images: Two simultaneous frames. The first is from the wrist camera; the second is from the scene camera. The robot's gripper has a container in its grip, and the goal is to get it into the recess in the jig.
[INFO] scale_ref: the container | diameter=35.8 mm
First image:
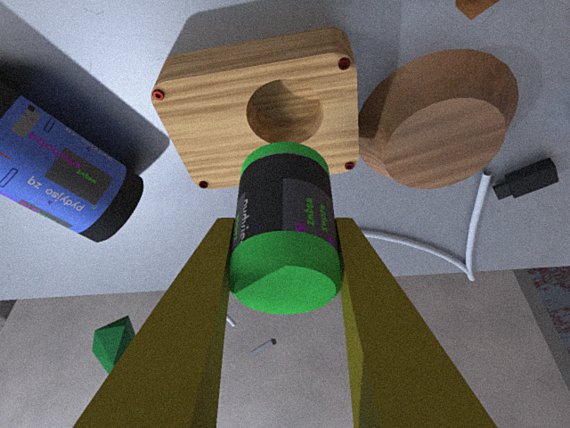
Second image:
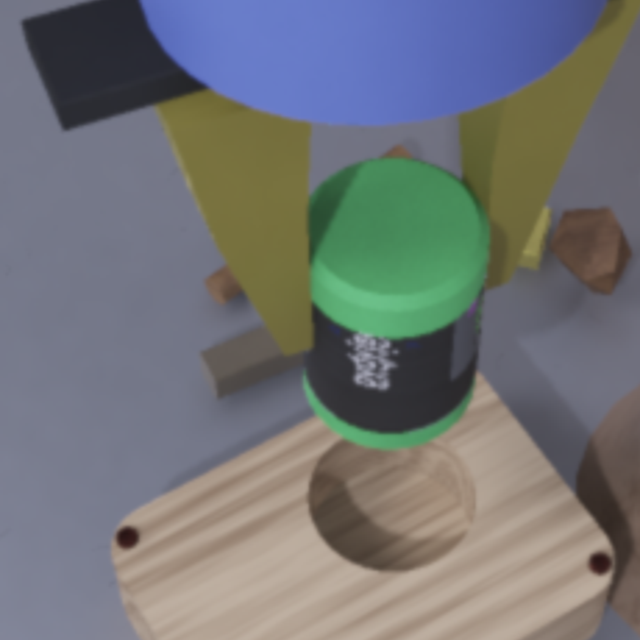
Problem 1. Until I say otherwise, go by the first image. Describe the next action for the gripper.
Move the container 3.2 mm away from the camera. Then push it straight in.
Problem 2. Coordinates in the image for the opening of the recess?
(285, 115)
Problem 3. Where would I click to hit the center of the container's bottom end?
(285, 173)
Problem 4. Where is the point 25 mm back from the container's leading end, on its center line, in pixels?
(285, 221)
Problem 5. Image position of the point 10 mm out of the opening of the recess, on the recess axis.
(285, 127)
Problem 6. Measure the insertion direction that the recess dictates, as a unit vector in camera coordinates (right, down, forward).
[0.00, -0.77, 0.64]
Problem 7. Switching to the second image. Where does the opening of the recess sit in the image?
(392, 496)
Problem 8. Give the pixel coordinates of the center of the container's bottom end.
(389, 379)
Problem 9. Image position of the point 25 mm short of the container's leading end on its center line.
(391, 312)
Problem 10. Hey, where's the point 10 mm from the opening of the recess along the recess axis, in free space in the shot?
(392, 474)
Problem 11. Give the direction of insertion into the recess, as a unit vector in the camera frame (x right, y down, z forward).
[0.00, 0.57, 0.82]
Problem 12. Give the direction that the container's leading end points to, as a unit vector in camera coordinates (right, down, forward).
[0.00, 0.57, 0.82]
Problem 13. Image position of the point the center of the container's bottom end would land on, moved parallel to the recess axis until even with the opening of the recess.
(386, 484)
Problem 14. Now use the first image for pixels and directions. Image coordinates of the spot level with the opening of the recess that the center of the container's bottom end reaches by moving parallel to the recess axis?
(285, 109)
